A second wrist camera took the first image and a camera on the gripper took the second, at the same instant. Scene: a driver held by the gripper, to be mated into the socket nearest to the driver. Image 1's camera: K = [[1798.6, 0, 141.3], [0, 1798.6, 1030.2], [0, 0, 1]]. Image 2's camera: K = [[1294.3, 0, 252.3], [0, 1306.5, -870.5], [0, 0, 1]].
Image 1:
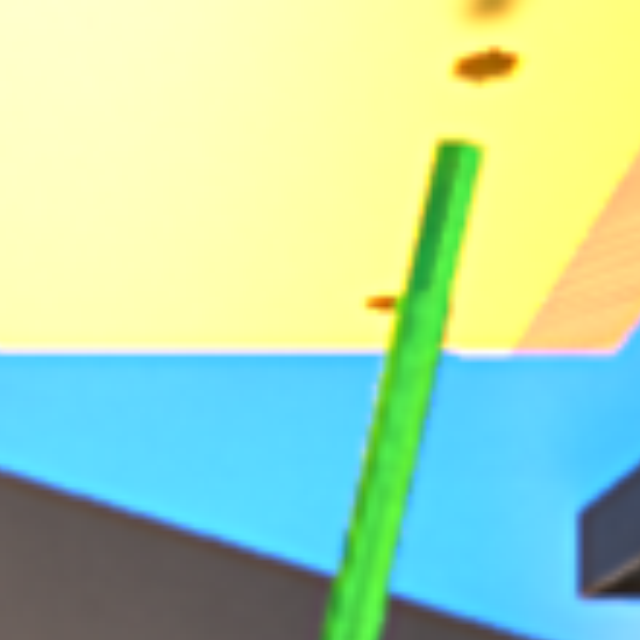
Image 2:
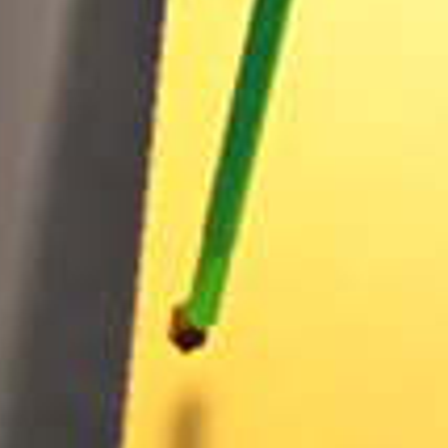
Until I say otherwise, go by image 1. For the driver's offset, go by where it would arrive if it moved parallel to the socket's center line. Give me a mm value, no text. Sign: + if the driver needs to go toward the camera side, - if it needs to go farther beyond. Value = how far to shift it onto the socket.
-1.6
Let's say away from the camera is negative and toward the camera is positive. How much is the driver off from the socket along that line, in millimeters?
+1.6 mm
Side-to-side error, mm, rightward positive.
-1.7 mm
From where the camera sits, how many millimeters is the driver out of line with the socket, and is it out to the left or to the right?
1.7 mm, to the left
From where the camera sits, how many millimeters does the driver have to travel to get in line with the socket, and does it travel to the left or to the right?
1.7 mm, to the right
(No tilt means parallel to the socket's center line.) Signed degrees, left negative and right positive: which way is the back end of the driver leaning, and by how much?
-13°
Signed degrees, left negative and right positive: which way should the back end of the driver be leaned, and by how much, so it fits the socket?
+13°
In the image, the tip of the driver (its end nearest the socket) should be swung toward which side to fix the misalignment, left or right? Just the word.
left
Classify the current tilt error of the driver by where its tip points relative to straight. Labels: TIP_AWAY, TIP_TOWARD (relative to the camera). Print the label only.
TIP_TOWARD
